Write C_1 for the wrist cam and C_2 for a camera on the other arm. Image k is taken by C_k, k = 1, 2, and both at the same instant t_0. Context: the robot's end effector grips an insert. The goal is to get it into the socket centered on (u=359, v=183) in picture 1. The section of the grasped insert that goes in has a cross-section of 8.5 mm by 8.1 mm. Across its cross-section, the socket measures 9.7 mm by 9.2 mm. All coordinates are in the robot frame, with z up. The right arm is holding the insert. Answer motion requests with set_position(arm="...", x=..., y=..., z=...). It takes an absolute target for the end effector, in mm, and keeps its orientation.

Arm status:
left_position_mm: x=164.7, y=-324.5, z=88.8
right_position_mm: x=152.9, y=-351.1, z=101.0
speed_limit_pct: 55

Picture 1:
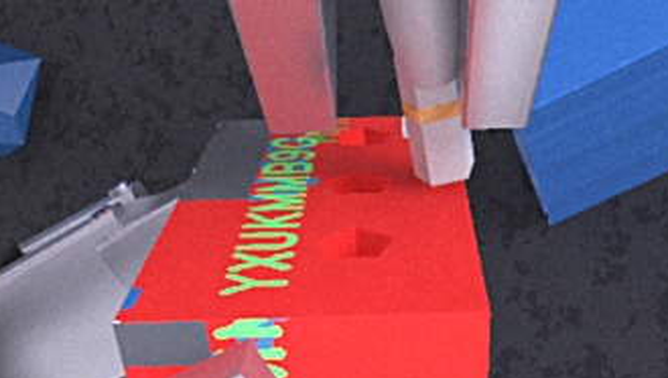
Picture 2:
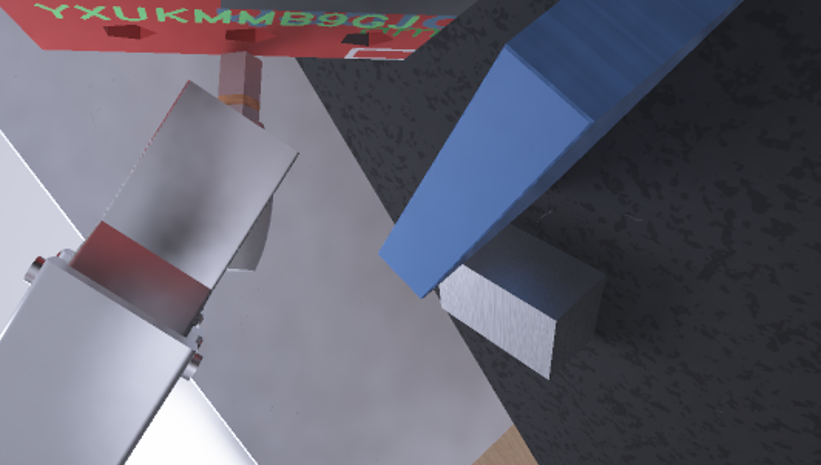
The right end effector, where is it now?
x=152.9, y=-351.1, z=101.0
